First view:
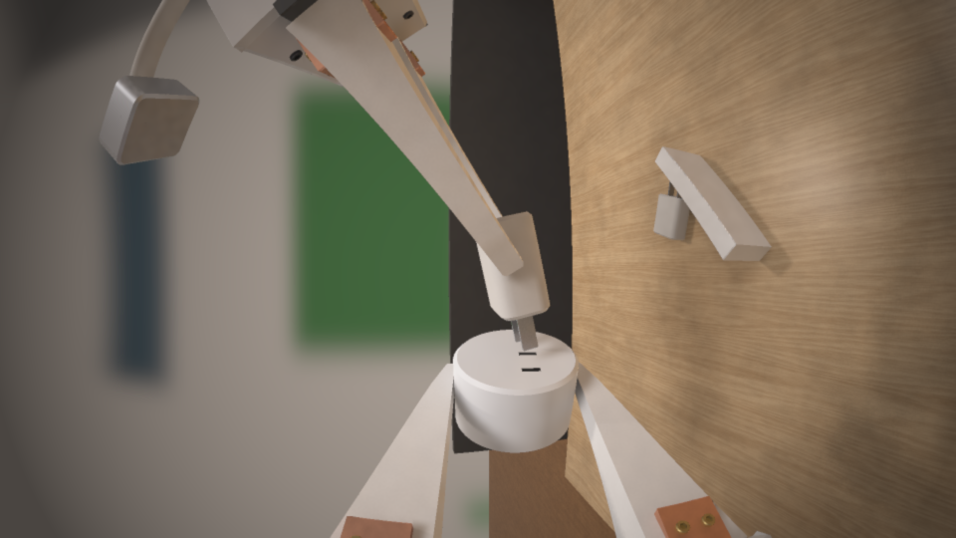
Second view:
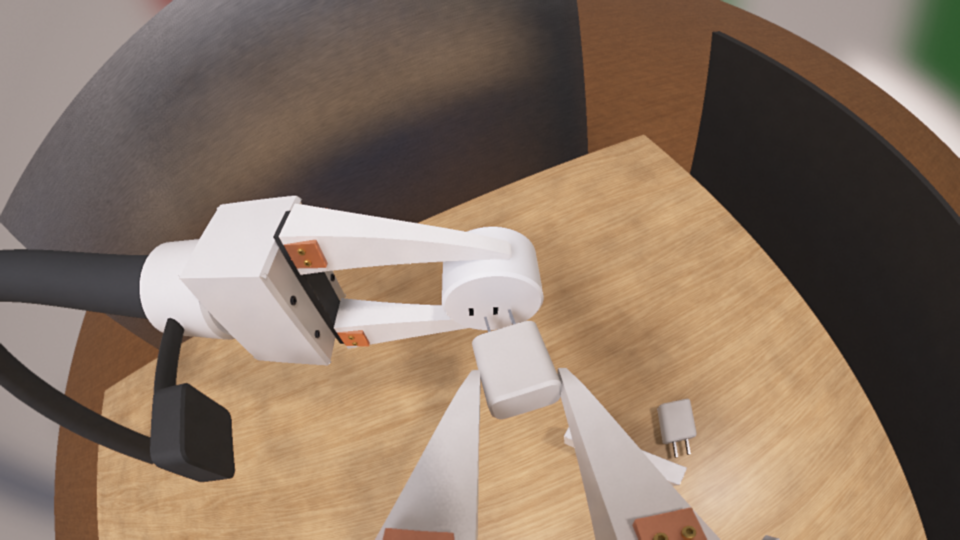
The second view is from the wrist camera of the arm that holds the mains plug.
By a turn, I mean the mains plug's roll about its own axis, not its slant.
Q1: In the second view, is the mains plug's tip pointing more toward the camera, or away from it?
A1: Away
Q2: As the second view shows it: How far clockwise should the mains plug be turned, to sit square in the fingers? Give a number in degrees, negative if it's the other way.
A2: +11
